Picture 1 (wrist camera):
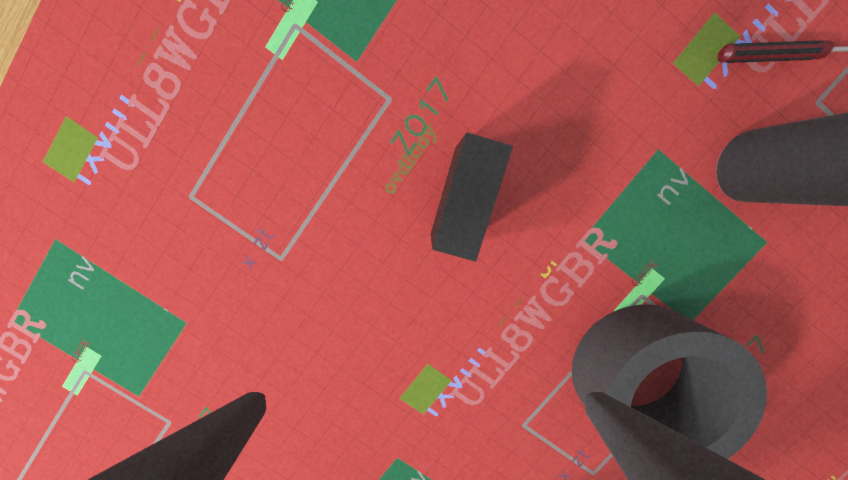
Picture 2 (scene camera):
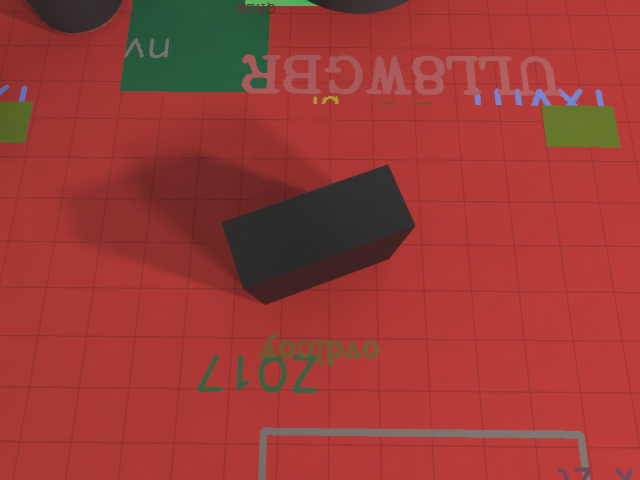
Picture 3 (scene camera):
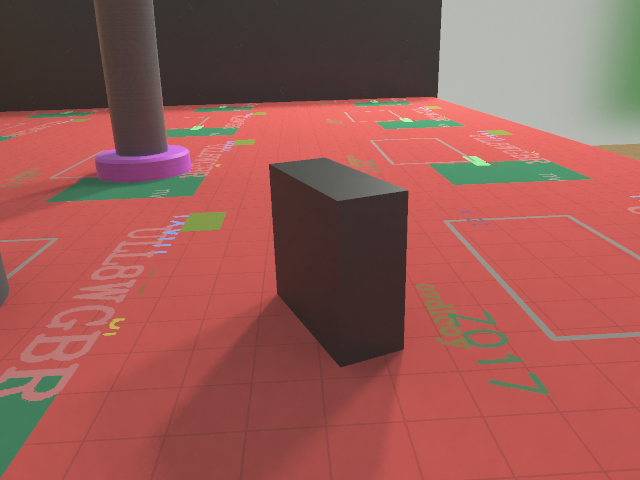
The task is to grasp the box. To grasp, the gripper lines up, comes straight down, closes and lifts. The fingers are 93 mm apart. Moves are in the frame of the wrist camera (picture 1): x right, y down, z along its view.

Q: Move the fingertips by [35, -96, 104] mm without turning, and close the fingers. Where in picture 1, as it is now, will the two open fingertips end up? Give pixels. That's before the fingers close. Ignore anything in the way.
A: [405, 163] and [551, 163]

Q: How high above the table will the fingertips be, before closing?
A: 38 mm

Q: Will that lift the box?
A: Yes.

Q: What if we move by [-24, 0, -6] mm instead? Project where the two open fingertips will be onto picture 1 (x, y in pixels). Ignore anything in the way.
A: [165, 413] and [507, 413]

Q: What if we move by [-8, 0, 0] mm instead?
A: [238, 402] and [558, 402]

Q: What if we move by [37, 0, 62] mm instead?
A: [405, 334] and [592, 334]

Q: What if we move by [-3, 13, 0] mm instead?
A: [256, 446] and [575, 447]
